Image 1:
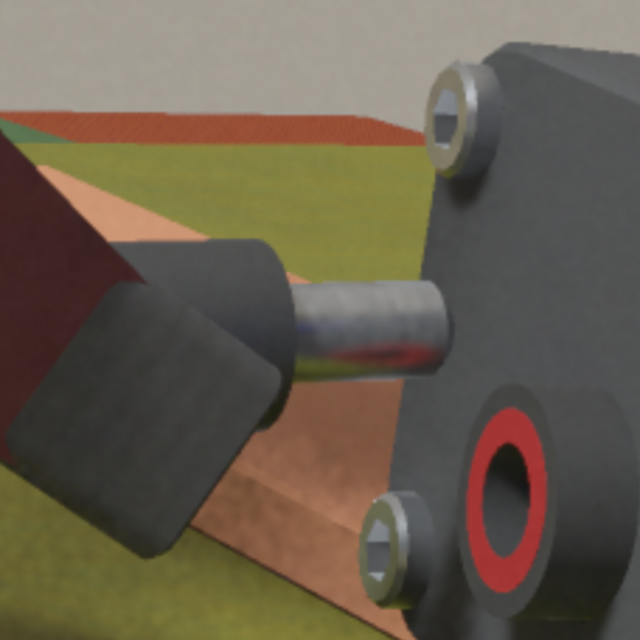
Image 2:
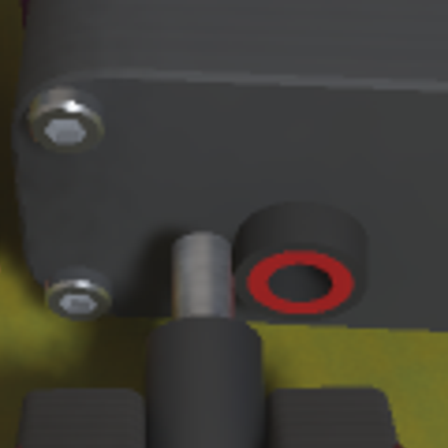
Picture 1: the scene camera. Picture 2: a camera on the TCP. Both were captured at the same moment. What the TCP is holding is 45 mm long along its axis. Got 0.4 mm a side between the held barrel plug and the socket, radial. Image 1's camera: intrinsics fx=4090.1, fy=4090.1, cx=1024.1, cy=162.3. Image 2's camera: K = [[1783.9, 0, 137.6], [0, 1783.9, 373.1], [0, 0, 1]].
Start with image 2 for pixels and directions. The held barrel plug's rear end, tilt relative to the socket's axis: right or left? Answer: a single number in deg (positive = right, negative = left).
+3.6
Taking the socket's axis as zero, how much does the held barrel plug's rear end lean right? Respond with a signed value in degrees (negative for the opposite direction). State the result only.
+3.6
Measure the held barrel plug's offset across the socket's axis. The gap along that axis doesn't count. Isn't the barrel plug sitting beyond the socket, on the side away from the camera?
No
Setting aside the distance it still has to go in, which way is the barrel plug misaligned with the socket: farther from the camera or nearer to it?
Nearer
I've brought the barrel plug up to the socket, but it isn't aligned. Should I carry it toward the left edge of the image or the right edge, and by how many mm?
The right edge, 9.4 mm
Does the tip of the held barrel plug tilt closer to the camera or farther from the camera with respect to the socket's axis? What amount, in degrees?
4.5 degrees closer
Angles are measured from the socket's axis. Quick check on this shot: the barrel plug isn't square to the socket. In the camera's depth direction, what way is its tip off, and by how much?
Toward the camera, 4.5°
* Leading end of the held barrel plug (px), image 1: (438, 328)
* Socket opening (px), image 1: (506, 500)
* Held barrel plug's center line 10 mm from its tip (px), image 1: (273, 334)
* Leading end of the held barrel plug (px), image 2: (201, 242)
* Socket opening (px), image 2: (300, 283)
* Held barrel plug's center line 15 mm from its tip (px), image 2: (204, 385)
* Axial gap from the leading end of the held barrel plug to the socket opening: 1.2 mm
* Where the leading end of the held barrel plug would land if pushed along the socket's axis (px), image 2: (202, 231)
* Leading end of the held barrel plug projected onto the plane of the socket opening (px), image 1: (458, 330)
